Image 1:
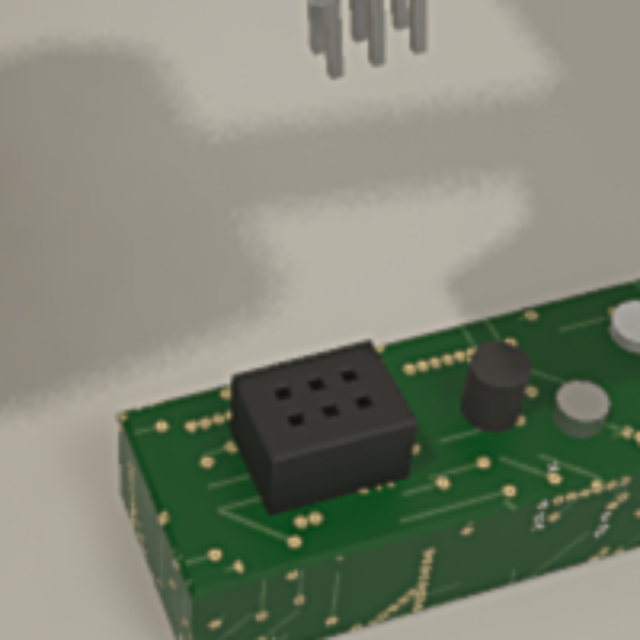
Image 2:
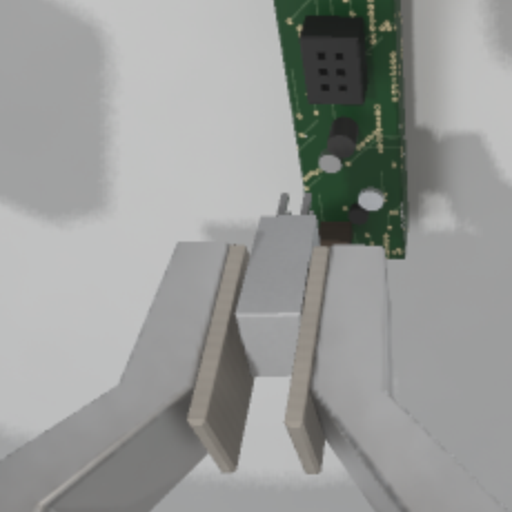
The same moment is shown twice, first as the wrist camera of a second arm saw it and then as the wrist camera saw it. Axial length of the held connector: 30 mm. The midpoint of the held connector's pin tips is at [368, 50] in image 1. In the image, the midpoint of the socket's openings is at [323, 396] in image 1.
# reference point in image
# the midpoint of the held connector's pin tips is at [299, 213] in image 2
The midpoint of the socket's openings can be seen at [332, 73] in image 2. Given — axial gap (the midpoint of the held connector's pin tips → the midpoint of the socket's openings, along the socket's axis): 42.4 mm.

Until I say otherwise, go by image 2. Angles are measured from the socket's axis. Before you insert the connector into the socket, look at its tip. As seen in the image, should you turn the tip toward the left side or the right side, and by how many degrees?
The right side, 2 degrees
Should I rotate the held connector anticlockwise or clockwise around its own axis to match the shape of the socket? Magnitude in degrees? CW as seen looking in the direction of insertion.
0°
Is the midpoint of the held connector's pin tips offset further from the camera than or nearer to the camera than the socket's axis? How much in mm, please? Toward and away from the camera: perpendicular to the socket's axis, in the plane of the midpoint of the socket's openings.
0.7 mm further
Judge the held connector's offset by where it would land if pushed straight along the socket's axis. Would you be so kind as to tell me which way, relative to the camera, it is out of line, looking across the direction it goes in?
Away from the camera
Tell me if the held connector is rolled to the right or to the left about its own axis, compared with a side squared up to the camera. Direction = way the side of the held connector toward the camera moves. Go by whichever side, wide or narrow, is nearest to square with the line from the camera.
Left
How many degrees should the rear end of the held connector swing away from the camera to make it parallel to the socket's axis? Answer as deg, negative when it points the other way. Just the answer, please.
6
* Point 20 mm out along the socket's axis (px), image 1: [338, 253]
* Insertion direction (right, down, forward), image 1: [0.02, 0.68, 0.73]
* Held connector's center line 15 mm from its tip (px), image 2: [288, 273]
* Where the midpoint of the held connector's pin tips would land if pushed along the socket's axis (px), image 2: [334, 76]
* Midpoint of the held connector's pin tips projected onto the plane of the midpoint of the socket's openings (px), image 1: [330, 391]
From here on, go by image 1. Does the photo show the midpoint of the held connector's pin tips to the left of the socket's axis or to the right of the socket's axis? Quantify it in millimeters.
0.6 mm right
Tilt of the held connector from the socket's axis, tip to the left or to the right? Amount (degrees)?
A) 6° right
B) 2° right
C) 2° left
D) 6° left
A
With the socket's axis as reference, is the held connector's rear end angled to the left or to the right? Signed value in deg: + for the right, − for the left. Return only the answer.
-6
